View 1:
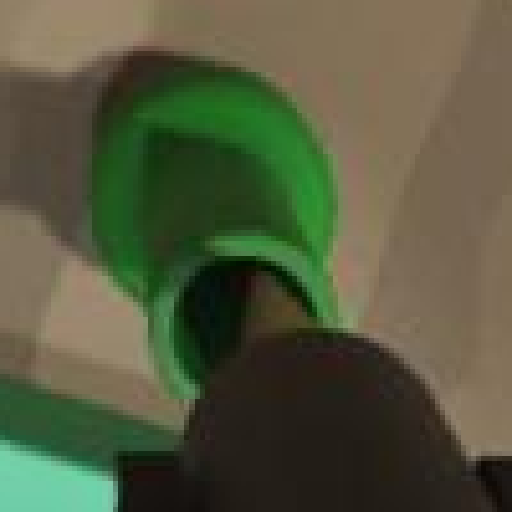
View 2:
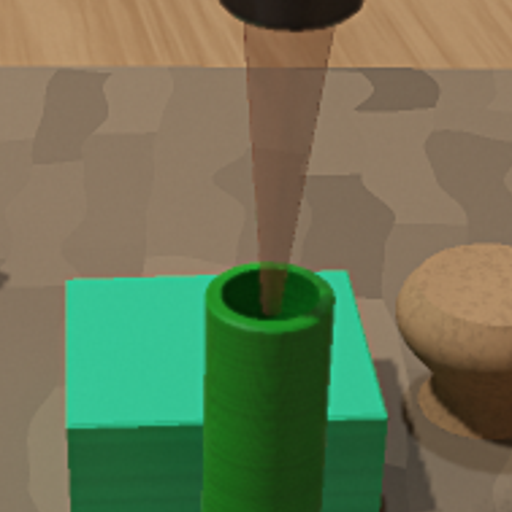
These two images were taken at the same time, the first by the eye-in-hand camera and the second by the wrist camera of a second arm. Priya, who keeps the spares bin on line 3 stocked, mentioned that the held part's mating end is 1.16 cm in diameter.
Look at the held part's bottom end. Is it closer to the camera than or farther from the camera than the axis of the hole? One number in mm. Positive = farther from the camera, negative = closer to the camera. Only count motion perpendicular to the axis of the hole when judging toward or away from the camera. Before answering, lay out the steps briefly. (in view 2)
View 2: tip at x=271, y=310, hole at x=270, y=294
View 1: tip at x=263, y=284, hole at x=245, y=330
Let g be the gap along the axis, d the offset away from view 2's camera, and s the offset to the right in view 2
s ≈ 0.2 mm
In view 2 it looks -2.3 mm out along the axis: 0.84 g + 0.54 d = -2.3
In view 1 it looks 2.7 mm across the axis (right is positive): -0.63 d - 0.78 s = 2.7
Solving: g = 0.2 mm, d = -4.5 mm
So: -4.5
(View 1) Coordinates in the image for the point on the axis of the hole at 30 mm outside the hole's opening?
x=277, y=451
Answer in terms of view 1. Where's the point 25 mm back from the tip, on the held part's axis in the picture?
x=287, y=367
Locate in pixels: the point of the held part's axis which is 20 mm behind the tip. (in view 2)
x=279, y=182
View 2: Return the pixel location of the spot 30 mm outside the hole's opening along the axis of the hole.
x=277, y=96
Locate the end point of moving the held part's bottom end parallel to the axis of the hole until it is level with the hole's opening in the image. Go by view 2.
x=271, y=312
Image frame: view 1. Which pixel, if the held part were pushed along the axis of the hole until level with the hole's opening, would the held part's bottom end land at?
x=263, y=284
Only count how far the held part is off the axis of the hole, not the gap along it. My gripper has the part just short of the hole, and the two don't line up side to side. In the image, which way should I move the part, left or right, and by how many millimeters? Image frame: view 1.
Left, 2.8 mm
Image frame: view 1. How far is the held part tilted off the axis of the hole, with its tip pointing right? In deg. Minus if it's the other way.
1
